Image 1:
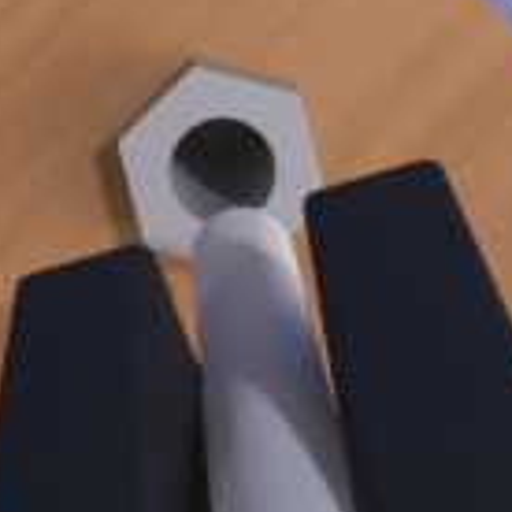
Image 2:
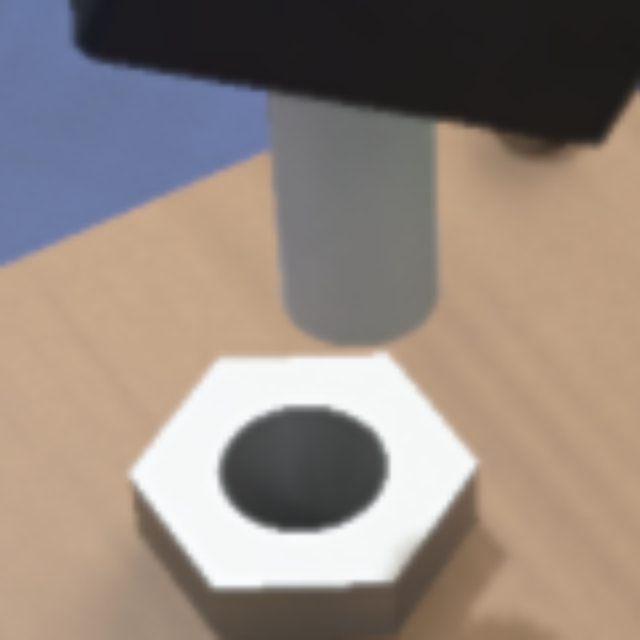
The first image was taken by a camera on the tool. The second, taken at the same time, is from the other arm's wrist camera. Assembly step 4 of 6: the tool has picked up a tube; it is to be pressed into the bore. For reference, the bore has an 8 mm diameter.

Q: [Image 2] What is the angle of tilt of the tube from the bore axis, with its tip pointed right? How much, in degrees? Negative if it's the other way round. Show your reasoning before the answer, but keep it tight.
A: Tip at (360, 289)
10 mm back along its center line: (352, 122)
If it were straight, that would be at (352, 122)
The difference has a component of 0.0 px right
At about 24.04 px/mm, that's 0.0 / 24.04 = 0.0 mm
Its rear end leans asin(0.0 / 10) = 0° that way
Answer: 0
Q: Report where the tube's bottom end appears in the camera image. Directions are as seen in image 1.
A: (241, 259)
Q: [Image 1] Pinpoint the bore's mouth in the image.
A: (222, 171)
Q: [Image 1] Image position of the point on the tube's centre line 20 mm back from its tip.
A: (260, 368)
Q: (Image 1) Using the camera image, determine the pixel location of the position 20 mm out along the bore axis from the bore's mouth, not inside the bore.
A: (236, 254)
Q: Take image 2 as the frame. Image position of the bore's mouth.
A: (303, 468)
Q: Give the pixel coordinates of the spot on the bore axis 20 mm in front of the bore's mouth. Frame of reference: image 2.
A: (282, 153)
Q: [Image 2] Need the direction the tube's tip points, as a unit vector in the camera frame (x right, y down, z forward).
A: [0.05, 0.64, 0.76]
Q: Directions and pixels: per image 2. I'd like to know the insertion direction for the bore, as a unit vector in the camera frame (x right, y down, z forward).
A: [0.05, 0.64, 0.76]
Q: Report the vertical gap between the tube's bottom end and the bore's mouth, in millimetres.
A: 11.6 mm
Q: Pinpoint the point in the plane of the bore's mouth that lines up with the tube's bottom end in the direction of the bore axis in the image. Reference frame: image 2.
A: (368, 466)
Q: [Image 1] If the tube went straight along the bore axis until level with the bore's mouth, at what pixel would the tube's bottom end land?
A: (233, 210)
